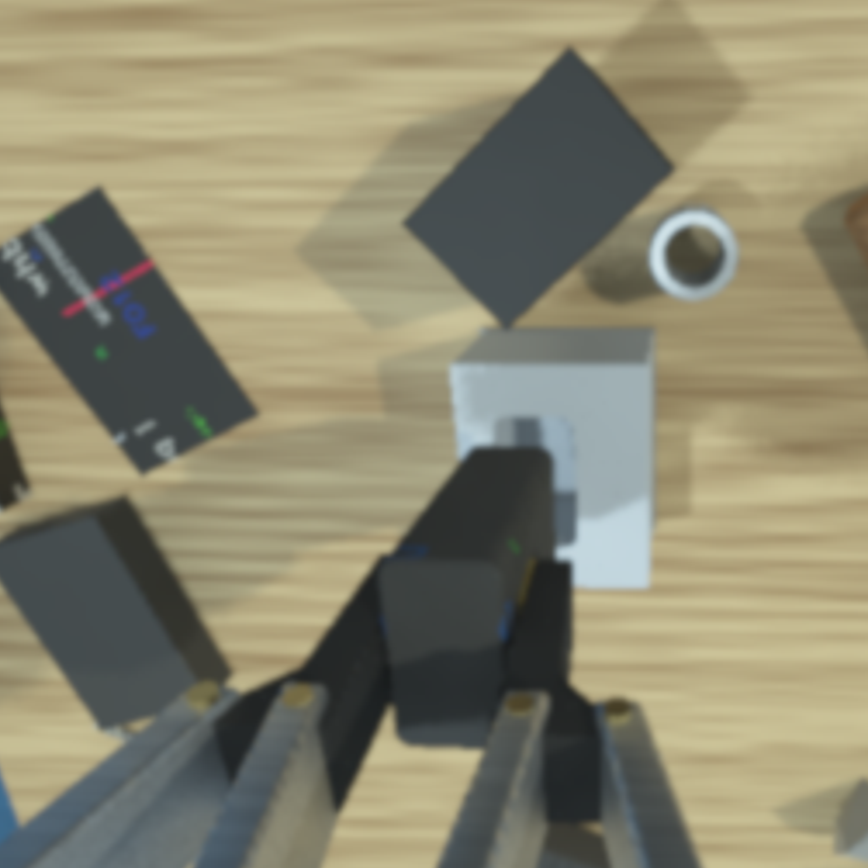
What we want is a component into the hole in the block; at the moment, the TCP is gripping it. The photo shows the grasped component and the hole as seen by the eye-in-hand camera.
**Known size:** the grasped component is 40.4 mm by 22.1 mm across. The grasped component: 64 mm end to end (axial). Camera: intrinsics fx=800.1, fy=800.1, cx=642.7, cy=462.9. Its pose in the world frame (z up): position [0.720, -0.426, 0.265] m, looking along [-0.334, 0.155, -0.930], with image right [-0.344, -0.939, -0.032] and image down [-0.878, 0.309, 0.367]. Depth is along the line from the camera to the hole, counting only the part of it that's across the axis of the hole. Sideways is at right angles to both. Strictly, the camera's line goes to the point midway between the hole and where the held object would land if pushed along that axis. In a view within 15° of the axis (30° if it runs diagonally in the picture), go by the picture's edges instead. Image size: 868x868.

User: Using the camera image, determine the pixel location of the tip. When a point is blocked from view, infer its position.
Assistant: [513, 519]
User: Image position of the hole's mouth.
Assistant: [536, 483]
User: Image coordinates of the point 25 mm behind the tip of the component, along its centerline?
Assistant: [492, 563]
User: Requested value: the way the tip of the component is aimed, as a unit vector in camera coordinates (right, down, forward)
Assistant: [0.04, -0.34, 0.94]
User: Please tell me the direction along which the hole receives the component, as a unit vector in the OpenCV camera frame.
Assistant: [0.03, -0.37, 0.93]
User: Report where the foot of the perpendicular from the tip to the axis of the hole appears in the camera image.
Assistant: [515, 535]
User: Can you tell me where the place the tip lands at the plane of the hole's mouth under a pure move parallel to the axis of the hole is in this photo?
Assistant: [534, 469]
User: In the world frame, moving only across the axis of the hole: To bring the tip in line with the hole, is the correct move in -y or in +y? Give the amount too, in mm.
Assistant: +y, 1.3 mm
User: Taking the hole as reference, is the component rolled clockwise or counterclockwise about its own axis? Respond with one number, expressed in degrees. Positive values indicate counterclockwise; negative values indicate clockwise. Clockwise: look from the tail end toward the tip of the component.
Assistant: -1
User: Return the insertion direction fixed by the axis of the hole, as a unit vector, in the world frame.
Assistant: [0.00, 0.00, -1.00]
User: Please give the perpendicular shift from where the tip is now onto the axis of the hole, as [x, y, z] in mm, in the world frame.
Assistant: [-4.5, 1.3, 0.0]
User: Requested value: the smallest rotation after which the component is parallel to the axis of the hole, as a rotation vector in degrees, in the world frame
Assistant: [0, -2, 0]
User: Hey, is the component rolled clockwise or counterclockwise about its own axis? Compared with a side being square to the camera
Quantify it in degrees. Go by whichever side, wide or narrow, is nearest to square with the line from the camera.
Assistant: Counterclockwise, 25°
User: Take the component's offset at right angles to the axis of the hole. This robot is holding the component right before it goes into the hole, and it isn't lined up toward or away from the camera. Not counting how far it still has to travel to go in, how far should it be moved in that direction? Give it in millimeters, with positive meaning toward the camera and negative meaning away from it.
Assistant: -4.2 mm
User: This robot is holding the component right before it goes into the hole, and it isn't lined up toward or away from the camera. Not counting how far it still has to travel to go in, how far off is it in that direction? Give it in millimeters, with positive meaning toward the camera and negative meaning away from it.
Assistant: +4.2 mm
